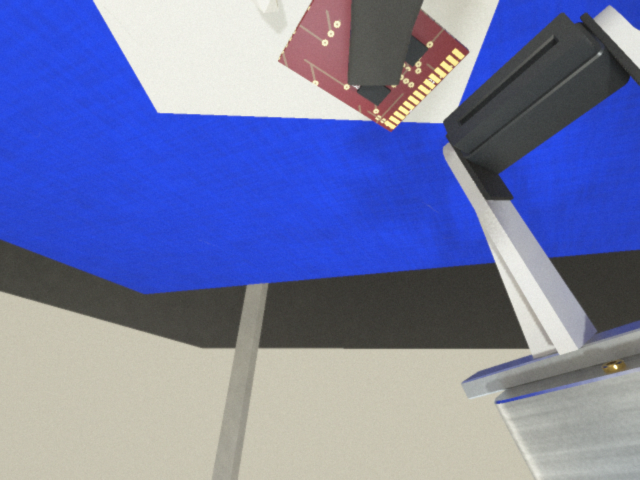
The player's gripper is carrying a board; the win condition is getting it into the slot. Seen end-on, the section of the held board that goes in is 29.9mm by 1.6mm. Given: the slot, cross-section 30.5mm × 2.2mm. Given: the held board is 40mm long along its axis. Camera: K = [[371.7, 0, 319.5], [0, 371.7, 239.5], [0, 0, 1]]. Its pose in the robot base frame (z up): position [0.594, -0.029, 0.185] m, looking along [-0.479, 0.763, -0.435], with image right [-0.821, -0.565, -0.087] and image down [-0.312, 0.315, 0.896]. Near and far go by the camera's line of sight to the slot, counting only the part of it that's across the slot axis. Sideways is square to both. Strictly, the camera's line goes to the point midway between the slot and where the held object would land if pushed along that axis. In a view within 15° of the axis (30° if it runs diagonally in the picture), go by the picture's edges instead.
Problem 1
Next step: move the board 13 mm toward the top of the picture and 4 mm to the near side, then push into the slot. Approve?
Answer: Not yet. Tilt the board's back end 7° to the near side, pivoting on its leading end. Then make that move, and guide it straight in.
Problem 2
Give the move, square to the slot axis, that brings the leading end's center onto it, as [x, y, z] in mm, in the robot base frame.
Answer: [0.2, -13.2, -2.9]
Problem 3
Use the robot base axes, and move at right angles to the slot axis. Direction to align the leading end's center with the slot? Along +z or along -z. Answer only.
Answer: -z
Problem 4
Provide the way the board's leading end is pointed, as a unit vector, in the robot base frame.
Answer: [-1.00, -0.03, 0.04]
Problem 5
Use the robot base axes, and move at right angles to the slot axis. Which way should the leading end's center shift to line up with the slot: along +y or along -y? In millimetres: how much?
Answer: 13 mm -y
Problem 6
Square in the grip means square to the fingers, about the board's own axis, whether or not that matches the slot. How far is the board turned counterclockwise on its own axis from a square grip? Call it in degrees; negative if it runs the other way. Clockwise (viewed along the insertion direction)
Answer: 11
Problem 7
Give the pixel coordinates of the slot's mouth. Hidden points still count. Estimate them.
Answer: (502, 85)
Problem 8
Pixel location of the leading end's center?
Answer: (426, 94)
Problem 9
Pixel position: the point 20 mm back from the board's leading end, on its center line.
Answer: (372, 55)
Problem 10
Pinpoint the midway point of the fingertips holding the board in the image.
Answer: (372, 65)
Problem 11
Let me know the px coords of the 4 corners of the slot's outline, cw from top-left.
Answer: (458, 120), (552, 37), (556, 41), (460, 125)
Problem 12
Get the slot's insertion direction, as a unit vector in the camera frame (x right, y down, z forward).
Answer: [0.82, 0.24, 0.51]
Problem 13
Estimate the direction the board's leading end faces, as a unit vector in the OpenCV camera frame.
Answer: [0.83, 0.34, 0.44]
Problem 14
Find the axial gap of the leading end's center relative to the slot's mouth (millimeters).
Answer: 17
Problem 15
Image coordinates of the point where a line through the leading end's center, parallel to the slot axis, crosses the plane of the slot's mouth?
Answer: (464, 119)
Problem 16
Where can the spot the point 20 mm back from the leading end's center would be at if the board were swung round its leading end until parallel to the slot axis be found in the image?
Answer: (374, 60)
